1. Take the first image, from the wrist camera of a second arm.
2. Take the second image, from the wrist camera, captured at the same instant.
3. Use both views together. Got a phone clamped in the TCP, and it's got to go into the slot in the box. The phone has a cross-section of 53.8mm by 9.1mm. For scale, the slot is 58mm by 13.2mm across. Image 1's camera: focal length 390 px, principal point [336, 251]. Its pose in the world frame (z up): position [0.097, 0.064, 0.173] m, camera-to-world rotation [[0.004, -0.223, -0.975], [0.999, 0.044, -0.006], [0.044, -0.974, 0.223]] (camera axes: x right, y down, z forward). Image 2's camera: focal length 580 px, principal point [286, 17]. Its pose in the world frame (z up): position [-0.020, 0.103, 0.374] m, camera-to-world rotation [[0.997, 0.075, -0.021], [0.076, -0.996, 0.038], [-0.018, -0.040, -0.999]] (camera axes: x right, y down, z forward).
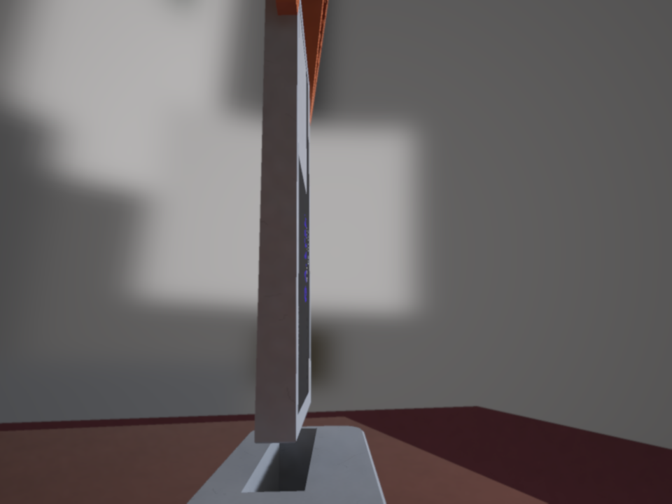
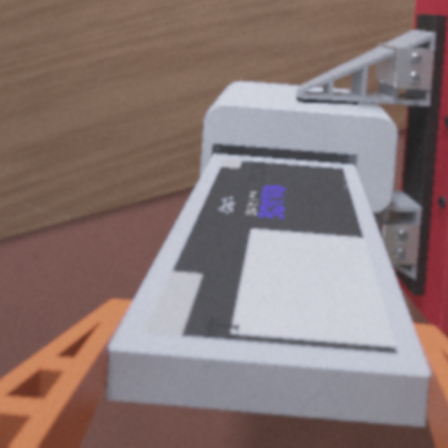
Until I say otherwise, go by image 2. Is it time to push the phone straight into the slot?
Yes. It's lined up and straight, so slide it straight in.
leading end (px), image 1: [289, 418]
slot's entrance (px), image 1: [288, 451]
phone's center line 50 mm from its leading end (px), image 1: [290, 247]
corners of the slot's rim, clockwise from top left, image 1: [279, 428], [317, 428], [304, 491], [241, 492]
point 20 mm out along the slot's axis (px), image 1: [289, 377]
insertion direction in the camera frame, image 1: [0.02, 0.98, -0.22]
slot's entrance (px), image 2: [283, 165]
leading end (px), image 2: [283, 171]
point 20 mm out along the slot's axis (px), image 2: [282, 180]
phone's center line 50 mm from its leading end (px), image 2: [279, 219]
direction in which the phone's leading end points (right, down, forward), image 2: [0.02, -0.02, 1.00]
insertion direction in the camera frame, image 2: [0.02, -0.02, 1.00]
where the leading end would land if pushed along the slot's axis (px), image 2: [283, 165]
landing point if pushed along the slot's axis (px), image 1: [288, 451]
